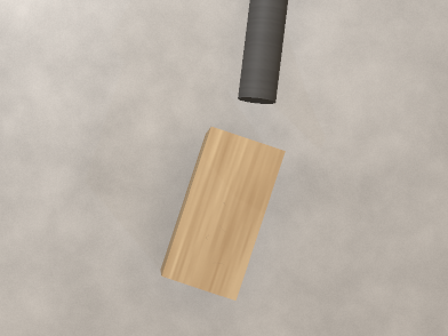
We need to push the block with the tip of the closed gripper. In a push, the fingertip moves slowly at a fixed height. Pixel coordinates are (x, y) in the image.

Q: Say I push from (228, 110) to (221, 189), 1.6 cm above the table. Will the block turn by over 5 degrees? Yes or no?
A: No
